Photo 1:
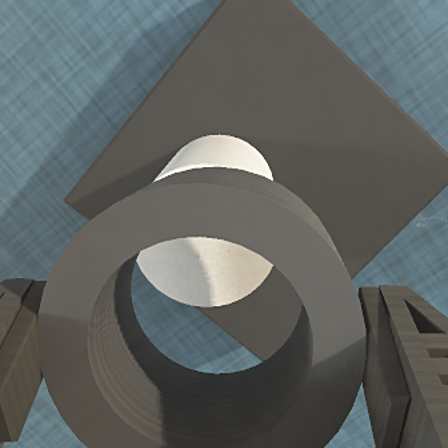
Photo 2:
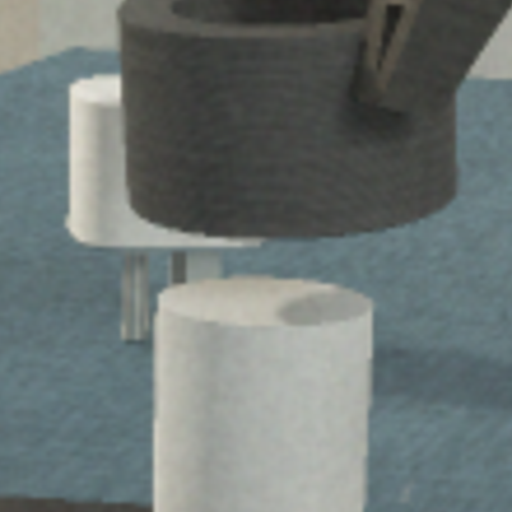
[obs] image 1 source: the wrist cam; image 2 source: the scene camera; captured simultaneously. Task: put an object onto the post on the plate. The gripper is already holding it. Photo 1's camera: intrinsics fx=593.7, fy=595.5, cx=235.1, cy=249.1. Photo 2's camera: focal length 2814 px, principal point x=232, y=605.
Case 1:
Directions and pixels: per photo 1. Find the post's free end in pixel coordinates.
x=204, y=238
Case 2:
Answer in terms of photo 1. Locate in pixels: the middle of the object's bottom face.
x=216, y=293
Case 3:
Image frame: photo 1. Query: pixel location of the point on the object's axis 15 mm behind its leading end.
x=205, y=327
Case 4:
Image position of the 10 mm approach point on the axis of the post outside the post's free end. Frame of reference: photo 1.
x=198, y=257
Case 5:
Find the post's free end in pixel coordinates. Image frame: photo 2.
x=265, y=301
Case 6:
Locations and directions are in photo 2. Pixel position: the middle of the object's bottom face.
x=292, y=195
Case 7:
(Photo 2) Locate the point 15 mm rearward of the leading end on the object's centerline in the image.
x=288, y=64
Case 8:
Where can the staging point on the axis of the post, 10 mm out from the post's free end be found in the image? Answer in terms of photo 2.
x=268, y=213
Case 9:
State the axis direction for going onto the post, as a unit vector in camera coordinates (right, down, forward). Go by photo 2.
[-0.03, 0.94, 0.33]
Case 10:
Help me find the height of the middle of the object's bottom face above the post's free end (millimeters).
11.1 mm
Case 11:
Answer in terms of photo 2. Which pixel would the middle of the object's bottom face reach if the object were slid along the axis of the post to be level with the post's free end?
x=288, y=292
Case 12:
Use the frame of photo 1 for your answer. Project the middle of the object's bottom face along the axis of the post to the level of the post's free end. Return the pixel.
x=220, y=267
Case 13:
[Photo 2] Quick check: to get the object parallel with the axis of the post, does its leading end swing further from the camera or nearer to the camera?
Nearer
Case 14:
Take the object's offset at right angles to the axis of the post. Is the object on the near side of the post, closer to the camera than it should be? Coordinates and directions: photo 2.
No
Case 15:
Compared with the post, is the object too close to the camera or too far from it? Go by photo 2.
Too far
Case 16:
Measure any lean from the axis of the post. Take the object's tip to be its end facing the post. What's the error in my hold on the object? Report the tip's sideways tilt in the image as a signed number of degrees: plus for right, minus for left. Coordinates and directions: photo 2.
4°
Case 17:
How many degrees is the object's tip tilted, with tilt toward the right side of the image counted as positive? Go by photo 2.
4°
